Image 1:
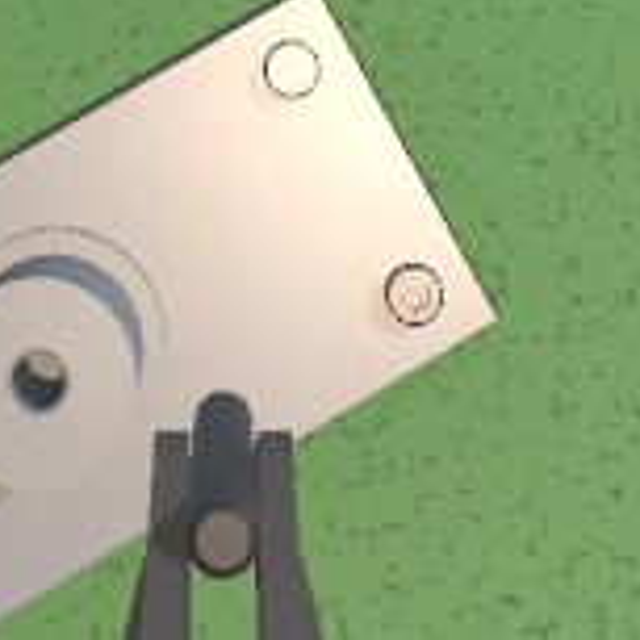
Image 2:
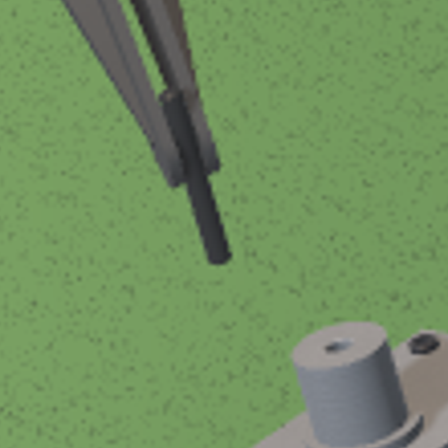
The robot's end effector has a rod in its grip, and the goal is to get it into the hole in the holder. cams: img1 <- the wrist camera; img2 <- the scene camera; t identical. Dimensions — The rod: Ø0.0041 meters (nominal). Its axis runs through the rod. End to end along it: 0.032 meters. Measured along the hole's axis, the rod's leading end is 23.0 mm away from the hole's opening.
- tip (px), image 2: (221, 261)
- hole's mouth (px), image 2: (338, 344)
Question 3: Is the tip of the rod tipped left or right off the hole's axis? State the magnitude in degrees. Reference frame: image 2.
0°
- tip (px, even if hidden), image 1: (223, 420)
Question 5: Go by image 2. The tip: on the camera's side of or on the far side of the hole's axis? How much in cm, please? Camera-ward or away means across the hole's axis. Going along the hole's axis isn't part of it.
0.40 cm to the camera's side
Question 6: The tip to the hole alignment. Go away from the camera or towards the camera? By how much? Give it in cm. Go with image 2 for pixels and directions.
0.40 cm away
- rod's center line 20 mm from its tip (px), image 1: (223, 487)
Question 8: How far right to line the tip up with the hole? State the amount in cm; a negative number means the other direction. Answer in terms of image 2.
1.45
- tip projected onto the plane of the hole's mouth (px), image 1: (223, 362)
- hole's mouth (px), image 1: (36, 383)
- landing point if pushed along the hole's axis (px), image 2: (256, 378)
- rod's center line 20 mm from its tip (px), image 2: (189, 156)
